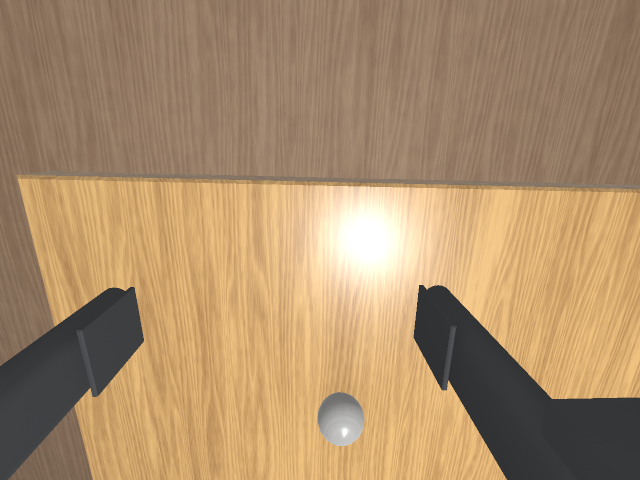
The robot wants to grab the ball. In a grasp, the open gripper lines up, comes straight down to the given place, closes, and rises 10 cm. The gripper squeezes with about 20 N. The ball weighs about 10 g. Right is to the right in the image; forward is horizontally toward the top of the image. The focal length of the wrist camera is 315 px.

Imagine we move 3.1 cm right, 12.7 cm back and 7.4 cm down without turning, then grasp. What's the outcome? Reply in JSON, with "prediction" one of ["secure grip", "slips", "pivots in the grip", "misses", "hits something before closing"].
{"prediction": "secure grip"}
